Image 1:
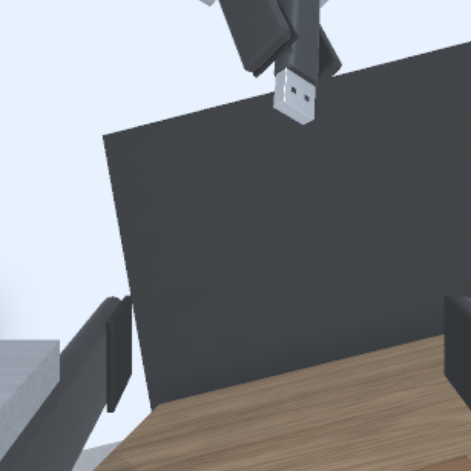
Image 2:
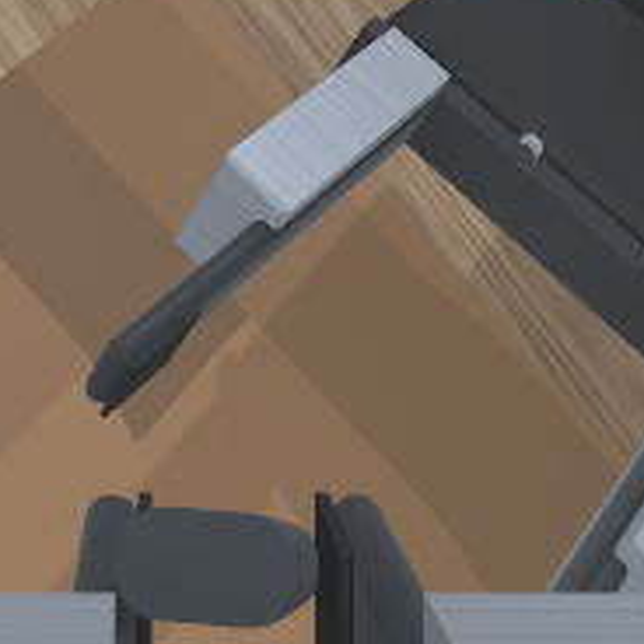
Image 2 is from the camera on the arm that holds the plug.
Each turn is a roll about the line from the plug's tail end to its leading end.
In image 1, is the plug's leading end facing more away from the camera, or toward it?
toward
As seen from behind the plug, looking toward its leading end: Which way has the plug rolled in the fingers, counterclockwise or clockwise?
clockwise
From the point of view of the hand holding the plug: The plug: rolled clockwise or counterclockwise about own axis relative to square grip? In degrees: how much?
clockwise, 5°
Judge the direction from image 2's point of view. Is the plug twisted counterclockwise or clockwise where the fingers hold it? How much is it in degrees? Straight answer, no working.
clockwise, 5°
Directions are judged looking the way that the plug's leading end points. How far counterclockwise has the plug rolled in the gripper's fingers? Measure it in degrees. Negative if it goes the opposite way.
-5
